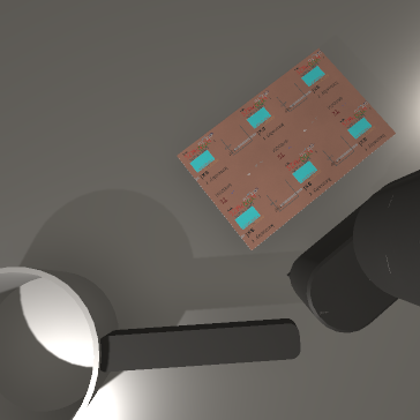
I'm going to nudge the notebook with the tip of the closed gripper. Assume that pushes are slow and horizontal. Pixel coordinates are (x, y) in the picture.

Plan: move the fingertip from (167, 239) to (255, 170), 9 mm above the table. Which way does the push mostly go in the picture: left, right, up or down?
right

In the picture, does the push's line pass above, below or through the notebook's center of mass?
Through it

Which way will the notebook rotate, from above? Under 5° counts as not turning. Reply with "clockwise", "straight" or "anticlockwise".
straight
